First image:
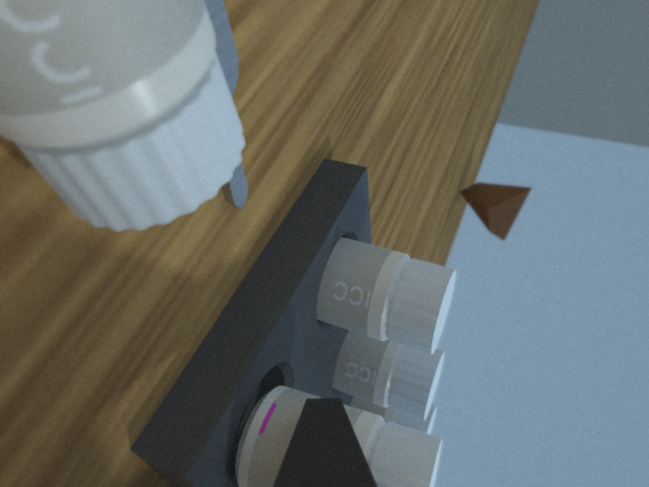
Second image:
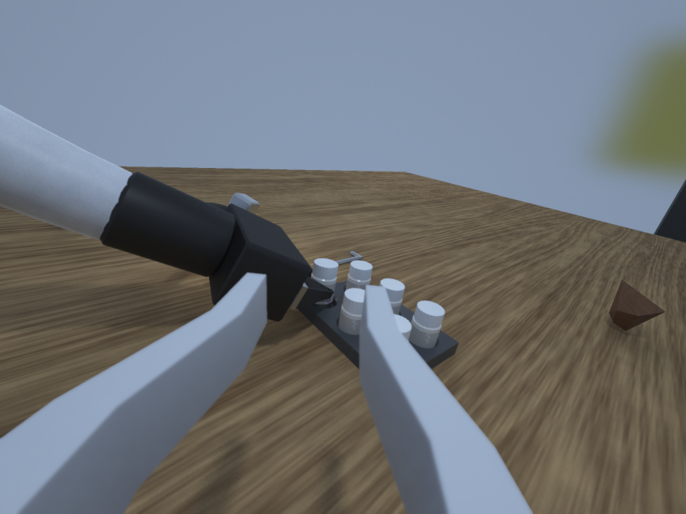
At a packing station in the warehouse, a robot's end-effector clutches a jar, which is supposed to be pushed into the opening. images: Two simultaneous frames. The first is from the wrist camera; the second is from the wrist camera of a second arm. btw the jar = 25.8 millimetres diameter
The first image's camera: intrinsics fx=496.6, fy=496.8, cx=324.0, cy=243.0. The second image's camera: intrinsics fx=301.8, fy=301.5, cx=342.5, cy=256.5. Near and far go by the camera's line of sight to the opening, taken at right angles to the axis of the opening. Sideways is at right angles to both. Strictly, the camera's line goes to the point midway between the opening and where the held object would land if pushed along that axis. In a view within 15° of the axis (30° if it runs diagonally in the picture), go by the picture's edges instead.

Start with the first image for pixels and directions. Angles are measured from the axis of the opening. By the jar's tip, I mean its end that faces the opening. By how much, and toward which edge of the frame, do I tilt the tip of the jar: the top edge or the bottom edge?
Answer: 4° toward the top edge
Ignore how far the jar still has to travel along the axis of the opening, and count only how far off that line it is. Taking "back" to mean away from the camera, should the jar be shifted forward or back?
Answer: back
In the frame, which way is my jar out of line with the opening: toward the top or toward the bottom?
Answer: bottom
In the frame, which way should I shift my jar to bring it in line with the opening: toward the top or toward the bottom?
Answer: top
